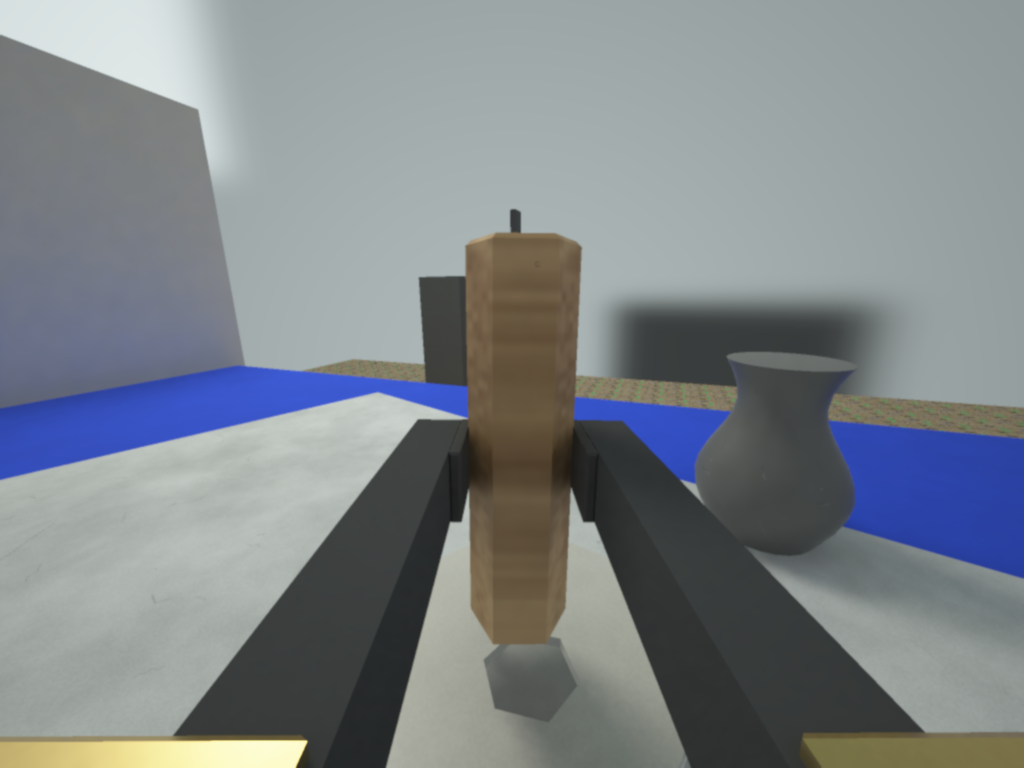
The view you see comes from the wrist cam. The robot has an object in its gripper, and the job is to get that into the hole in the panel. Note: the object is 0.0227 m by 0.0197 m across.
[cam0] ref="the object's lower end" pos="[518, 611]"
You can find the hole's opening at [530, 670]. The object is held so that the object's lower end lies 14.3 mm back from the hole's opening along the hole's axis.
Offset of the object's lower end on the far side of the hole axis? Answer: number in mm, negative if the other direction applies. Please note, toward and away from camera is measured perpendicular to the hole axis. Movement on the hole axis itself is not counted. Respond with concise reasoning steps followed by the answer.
Tip at [518, 611], hole at [530, 670]
Gap along the axis ≈ 14.3 mm
Pushed straight in, it lands at [518, 659]
Its miss has a component of 11.0 px to the far side
Scale that way ≈ 3.89 px/mm
Offset = 11.0 / 3.89 = 2.8 mm
=> 2.8
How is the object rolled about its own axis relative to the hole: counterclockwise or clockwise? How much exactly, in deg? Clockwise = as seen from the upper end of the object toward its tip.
counterclockwise, 14 degrees
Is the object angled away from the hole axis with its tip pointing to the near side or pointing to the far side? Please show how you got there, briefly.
Tip at [518, 611]
50 mm back along its center line: [521, 411]
If it were straight, that would be at [516, 414]
The difference has a component of 2.6 px to the far side
At about 1.49 px/mm, that's 2.6 / 1.49 = 1.7 mm
Its upper end leans asin(1.7 / 50) = 2° that way, so its tip points to the near side
=> near side
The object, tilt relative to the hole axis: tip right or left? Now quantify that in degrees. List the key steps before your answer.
Tip at [518, 611]
50 mm back along its center line: [521, 411]
If it were straight, that would be at [516, 414]
The difference has a component of 4.4 px right
At about 4.74 px/mm, that's 4.4 / 4.74 = 0.9 mm
Its upper end leans asin(0.9 / 50) = 1° that way, so its tip points left
=> left, 1 degree
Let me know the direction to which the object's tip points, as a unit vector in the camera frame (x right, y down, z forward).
[-0.01, 0.98, 0.21]
